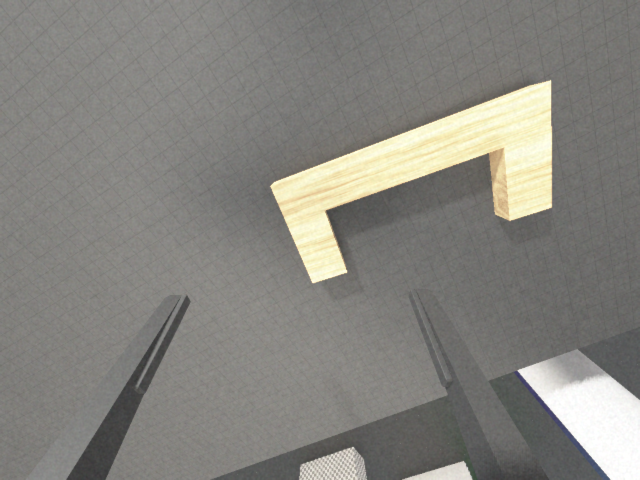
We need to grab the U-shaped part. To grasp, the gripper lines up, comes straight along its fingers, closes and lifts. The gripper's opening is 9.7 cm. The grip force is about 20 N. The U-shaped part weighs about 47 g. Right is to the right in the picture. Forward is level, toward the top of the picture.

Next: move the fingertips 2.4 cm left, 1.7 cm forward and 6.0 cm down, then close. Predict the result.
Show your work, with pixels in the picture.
Open fingertips: [190, 219] and [342, 215]
Their height above the table: 0.5 cm
Way in: clear.
The fingers overlap it by 1.0 cm from their tips.
Width at the pads: 2.6 cm
Once gripped, the pads press on it about 15° from head-on.
Weight: about 47 g
Center of mass: [406, 179]
The pads can hold that.
Answer: It's held firmly, and lifts cleanly.
